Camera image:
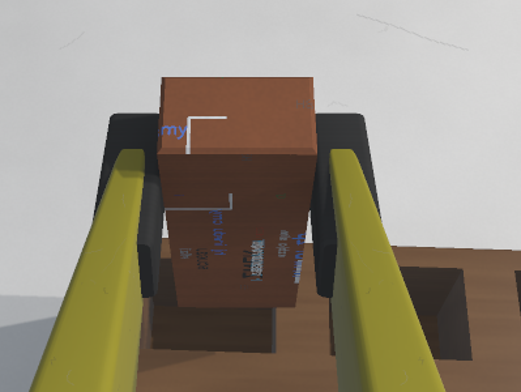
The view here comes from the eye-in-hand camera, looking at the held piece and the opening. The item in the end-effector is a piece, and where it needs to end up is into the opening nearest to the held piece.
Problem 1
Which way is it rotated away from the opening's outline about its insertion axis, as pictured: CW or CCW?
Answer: CCW
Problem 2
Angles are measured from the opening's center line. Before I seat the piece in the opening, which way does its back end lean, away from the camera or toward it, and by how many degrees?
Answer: Away from the camera, by 1.6 degrees.
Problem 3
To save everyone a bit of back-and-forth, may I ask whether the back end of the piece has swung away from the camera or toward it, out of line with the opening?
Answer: Away
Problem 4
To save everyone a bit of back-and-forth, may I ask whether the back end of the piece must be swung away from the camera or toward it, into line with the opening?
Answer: Toward
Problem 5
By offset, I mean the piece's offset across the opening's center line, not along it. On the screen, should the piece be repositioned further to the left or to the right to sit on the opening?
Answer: It should be repositioned further to the left.
